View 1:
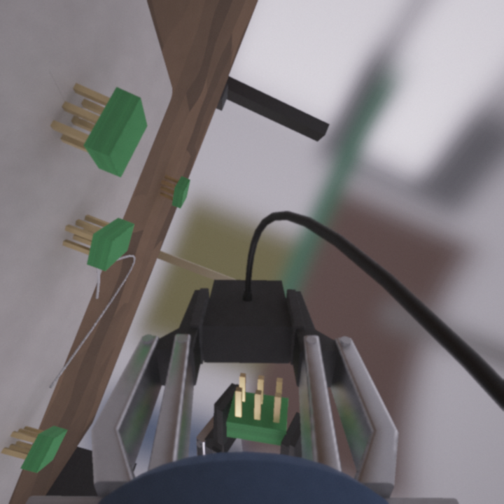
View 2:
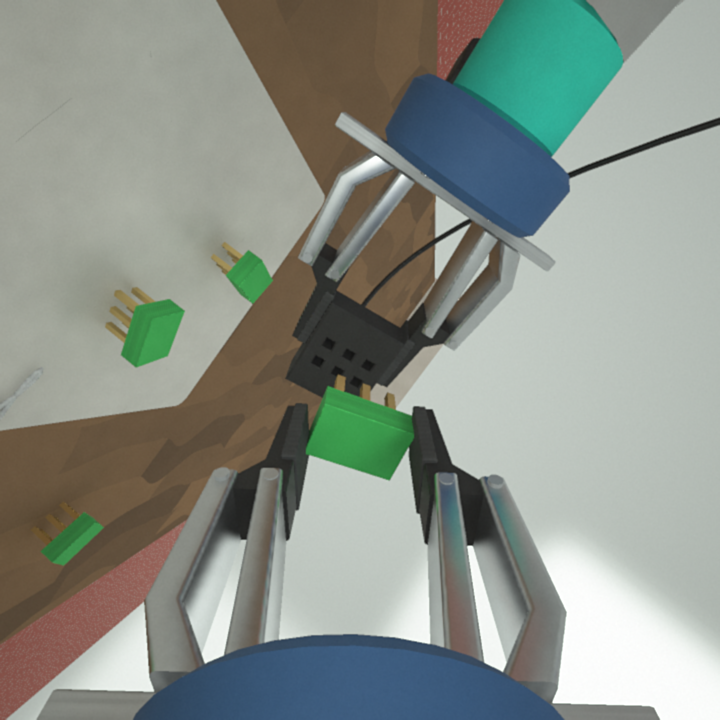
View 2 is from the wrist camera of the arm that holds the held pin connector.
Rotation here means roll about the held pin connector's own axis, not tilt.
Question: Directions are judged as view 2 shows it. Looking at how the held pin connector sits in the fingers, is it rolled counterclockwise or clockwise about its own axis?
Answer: Clockwise

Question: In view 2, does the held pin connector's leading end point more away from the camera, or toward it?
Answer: Away
